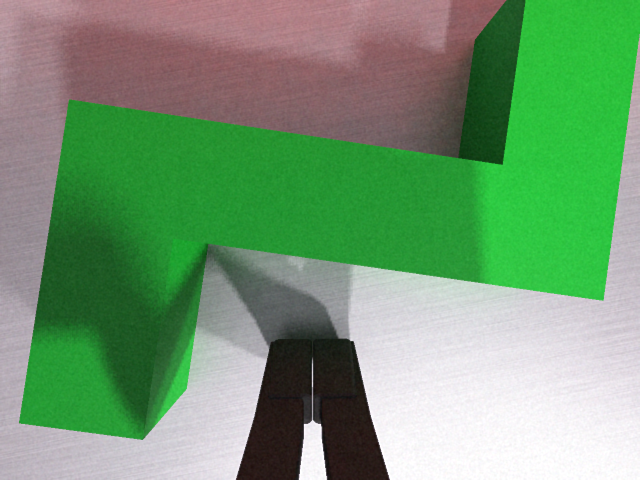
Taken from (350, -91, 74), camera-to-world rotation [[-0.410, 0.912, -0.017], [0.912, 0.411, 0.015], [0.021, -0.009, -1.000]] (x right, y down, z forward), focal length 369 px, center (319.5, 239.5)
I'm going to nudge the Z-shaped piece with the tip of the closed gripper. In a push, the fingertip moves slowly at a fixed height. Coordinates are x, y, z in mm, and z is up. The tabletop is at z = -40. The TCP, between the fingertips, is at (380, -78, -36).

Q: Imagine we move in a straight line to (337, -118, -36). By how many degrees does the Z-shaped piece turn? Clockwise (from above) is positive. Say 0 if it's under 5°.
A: 20
